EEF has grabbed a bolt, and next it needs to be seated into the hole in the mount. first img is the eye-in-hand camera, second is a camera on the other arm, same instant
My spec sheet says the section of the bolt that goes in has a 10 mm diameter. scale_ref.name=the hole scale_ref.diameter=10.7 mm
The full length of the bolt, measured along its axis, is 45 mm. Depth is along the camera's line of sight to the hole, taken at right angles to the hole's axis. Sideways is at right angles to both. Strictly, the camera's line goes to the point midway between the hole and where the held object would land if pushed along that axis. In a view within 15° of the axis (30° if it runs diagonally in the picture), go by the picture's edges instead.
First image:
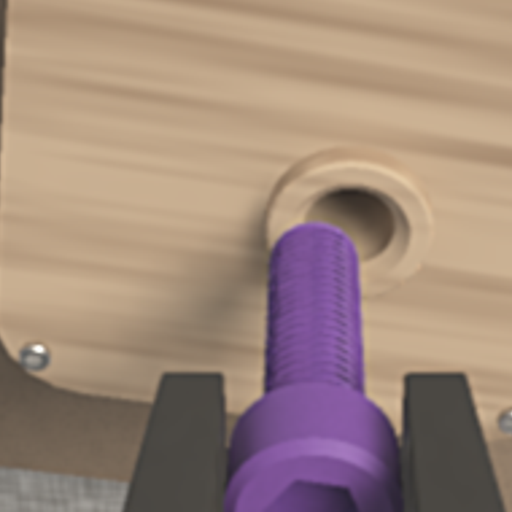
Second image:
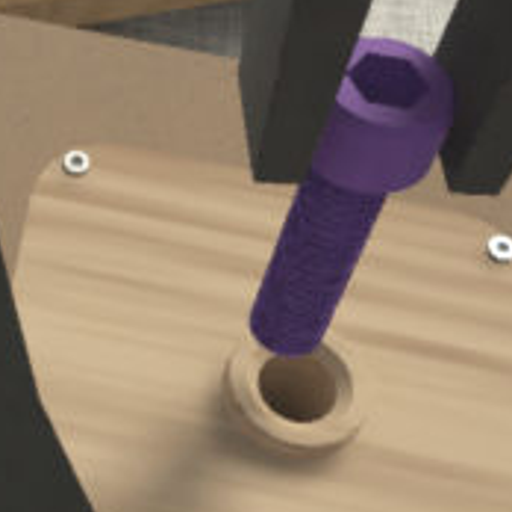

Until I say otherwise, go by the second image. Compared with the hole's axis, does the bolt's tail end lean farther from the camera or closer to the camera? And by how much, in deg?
Farther, 6°
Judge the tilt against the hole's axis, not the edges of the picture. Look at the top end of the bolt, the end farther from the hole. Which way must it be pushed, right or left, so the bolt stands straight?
Right
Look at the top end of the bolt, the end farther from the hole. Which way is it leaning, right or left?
Left
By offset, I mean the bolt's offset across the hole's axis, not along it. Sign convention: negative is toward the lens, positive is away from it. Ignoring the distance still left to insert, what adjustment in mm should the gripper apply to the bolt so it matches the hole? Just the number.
-0.6
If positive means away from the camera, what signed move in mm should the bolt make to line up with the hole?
-0.6 mm
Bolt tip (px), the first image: [314, 260]
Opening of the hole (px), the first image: [349, 235]
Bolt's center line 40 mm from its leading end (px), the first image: [313, 484]
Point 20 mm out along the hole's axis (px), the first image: [352, 347]
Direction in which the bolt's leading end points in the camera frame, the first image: [0.00, -0.58, 0.82]
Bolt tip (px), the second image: [285, 327]
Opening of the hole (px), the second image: [300, 381]
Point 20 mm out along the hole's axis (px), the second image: [344, 308]
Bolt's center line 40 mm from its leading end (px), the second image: [374, 112]
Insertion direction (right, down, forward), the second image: [-0.02, 0.52, 0.86]
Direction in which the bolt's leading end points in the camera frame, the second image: [-0.02, 0.62, 0.78]
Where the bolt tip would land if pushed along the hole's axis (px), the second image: [268, 359]
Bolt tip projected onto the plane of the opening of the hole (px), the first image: [313, 213]
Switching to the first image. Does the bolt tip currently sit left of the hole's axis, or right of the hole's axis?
Left
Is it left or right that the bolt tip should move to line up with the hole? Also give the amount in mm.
Right, 4.0 mm
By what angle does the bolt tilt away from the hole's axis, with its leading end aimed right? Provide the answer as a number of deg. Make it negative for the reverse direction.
0
